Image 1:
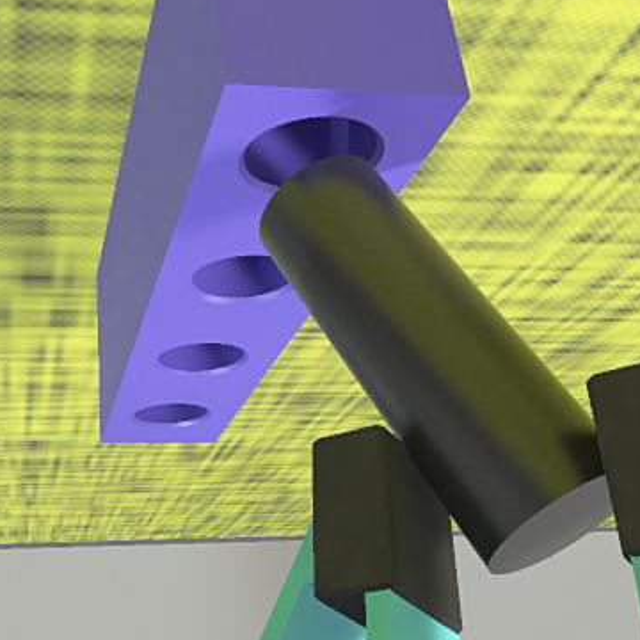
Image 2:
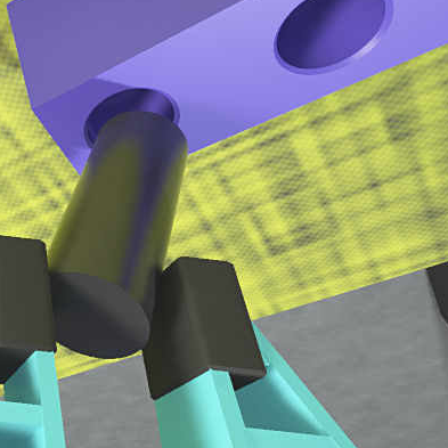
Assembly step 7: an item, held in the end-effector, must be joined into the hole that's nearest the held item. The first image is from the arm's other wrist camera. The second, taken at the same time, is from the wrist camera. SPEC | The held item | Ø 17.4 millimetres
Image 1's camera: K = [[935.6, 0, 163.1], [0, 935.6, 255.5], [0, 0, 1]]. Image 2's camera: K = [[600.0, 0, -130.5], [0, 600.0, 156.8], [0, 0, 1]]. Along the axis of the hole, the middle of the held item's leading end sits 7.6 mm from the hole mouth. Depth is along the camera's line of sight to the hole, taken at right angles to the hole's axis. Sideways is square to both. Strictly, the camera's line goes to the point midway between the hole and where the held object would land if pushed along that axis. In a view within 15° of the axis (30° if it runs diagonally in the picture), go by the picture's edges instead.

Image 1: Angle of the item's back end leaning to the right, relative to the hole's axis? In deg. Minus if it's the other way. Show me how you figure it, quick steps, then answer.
Tip at [318, 208]
30 mm back along its center line: [454, 382]
If it were straight, that would be at [351, 433]
The difference has a component of 107.7 px to the right
At about 9.05 px/mm, that's 107.7 / 9.05 = 11.9 mm
Its back end leans asin(11.9 / 30) = 23° that way, so its tip points to the left
So: 23
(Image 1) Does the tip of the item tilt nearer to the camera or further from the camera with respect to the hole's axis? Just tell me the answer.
Further
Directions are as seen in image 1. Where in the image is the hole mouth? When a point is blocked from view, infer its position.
[310, 158]
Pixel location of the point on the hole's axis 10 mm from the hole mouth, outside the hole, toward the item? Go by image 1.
[320, 224]
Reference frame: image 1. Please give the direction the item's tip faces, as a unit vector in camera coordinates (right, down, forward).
[-0.40, -0.67, 0.62]
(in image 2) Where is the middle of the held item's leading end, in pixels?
[140, 147]
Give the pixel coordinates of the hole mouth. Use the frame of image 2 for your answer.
[131, 125]
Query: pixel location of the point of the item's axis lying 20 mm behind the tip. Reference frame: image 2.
[122, 205]
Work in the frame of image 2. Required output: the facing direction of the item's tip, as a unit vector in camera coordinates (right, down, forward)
[0.48, -0.53, 0.70]
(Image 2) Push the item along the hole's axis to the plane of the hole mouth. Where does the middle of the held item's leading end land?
[130, 125]
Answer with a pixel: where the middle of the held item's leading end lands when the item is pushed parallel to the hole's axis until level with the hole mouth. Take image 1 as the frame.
[311, 158]
